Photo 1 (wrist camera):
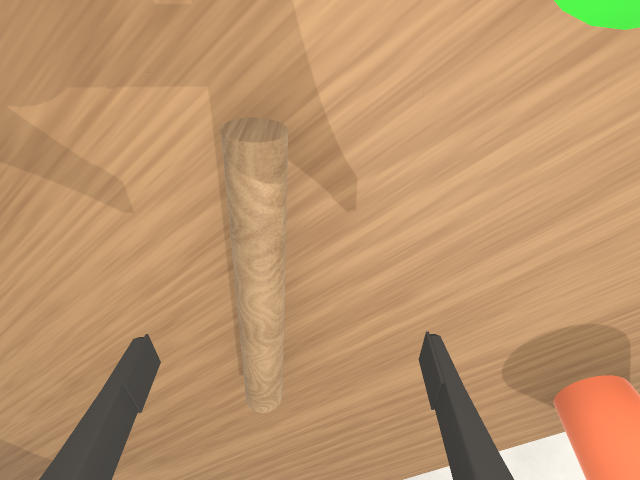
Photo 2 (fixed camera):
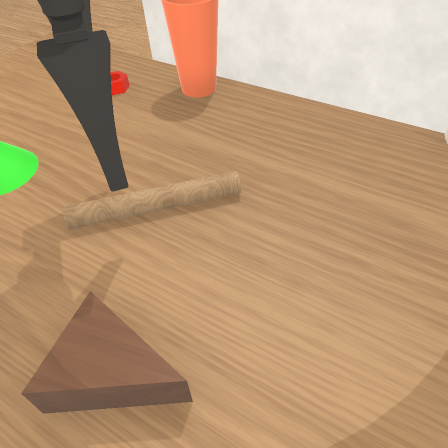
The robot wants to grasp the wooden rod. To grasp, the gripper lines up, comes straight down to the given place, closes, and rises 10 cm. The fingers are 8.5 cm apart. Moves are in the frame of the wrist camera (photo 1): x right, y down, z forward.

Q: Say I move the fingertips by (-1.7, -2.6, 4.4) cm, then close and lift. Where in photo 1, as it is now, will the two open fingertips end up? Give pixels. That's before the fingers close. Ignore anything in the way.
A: (160, 259) and (354, 257)

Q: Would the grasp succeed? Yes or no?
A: Yes

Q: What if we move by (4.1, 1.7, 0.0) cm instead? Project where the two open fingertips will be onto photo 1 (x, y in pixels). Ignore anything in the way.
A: (284, 401) and (551, 399)

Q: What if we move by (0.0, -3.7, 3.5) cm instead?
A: (193, 234) and (398, 232)

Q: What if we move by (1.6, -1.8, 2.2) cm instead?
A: (222, 283) and (446, 281)
